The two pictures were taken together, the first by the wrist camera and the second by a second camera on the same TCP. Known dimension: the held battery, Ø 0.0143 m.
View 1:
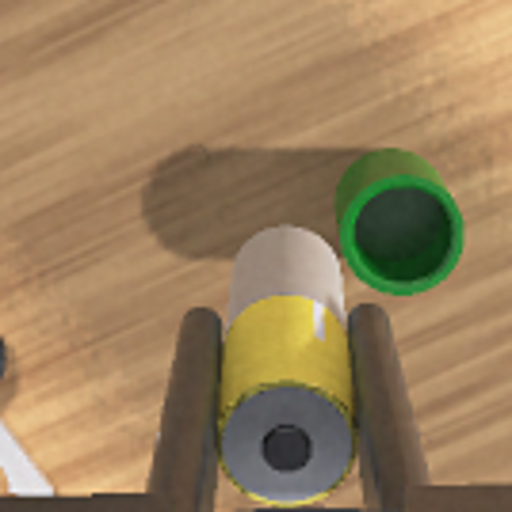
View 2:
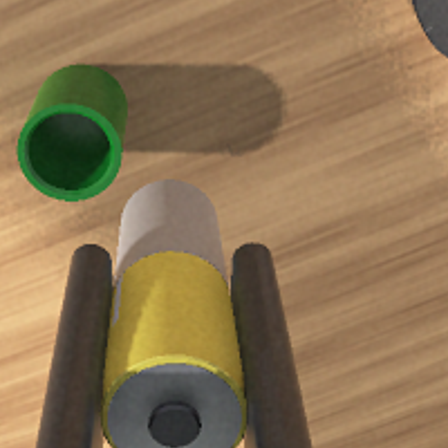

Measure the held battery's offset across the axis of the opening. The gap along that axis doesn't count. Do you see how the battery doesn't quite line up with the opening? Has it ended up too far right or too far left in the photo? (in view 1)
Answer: It's ended up too far left.
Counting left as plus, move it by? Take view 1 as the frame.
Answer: -17 mm
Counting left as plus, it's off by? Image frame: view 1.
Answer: 17 mm
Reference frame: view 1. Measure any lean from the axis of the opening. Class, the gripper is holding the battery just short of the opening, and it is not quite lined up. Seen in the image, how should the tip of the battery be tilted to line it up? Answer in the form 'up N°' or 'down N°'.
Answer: down 5°
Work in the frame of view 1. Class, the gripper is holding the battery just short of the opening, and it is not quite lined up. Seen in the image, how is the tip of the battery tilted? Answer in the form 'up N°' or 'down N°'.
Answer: up 5°
